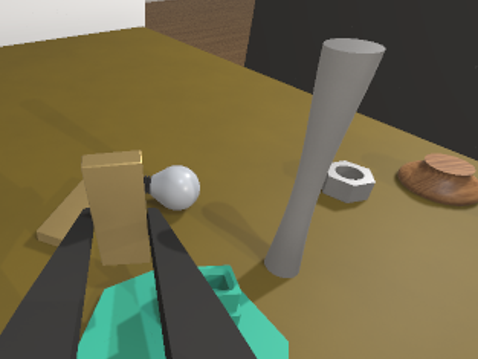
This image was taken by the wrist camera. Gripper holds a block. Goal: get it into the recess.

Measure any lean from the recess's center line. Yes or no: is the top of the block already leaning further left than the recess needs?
yes
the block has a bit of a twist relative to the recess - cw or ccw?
cw
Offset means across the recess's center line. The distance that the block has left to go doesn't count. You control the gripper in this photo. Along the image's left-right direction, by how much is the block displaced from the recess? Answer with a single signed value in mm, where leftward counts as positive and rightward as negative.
+32.7 mm
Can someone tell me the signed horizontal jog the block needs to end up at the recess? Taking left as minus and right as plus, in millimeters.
+32.7 mm
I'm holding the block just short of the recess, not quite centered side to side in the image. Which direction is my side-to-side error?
Leftward.
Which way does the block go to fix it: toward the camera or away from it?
Toward the camera, 6.6 mm.
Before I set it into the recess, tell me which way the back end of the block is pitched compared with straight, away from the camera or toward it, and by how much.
Toward the camera by 7°
